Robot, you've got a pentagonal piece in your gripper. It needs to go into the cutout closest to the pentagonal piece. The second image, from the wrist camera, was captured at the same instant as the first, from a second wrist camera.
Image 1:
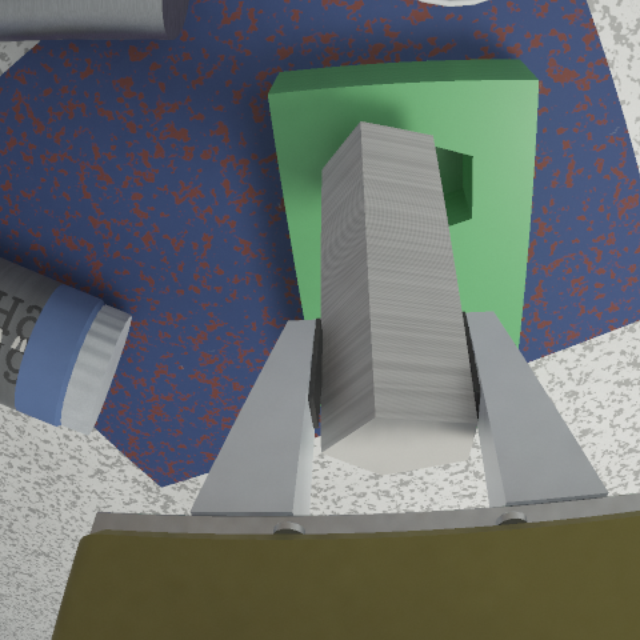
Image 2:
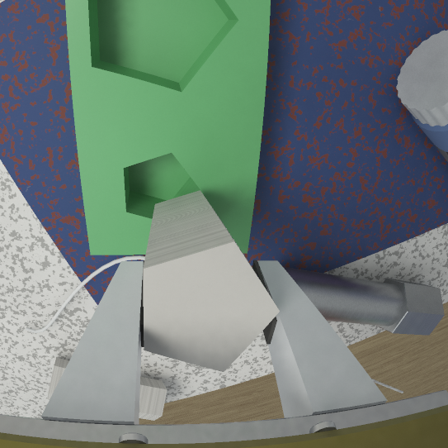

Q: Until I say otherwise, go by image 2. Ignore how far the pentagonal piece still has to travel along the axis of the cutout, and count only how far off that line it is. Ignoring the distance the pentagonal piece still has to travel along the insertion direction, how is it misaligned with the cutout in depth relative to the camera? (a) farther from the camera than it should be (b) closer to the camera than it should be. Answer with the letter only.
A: a

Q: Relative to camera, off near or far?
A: Far

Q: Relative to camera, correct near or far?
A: Near

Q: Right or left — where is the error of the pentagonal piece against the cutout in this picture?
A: Right

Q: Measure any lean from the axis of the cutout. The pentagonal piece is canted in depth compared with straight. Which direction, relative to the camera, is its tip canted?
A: Away from the camera
